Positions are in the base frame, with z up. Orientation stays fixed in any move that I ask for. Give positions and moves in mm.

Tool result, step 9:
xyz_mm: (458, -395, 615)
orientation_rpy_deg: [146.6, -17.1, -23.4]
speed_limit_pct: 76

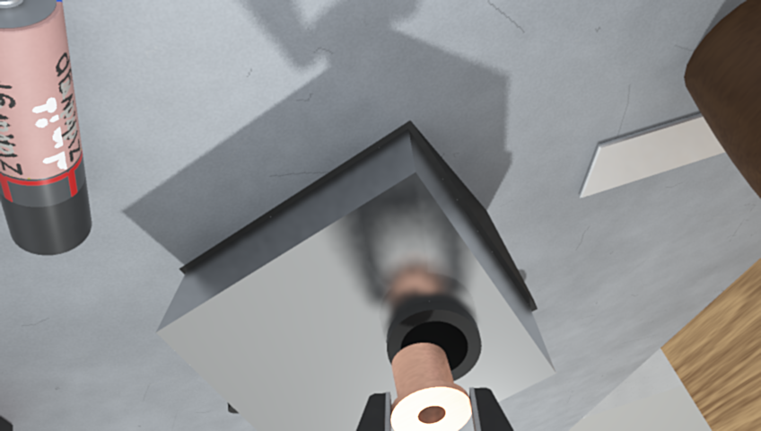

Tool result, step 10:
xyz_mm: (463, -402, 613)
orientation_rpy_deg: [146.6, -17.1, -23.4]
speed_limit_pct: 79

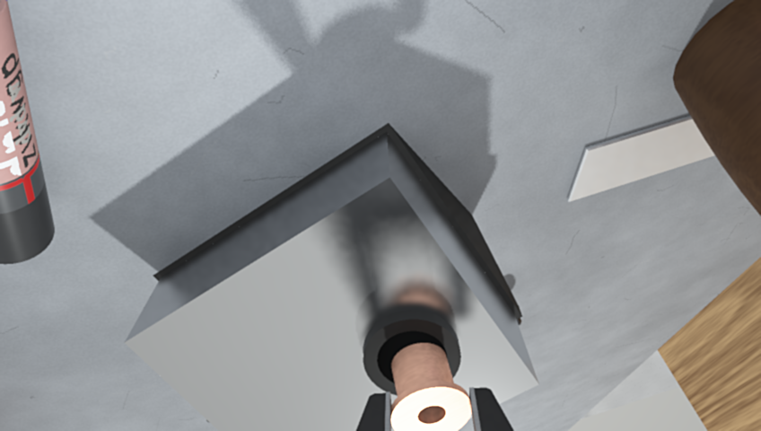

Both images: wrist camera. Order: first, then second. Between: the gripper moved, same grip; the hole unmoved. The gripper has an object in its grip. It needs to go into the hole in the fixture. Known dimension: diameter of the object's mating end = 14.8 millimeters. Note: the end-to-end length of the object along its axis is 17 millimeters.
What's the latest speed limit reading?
79%

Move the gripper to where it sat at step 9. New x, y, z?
(458, -395, 615)
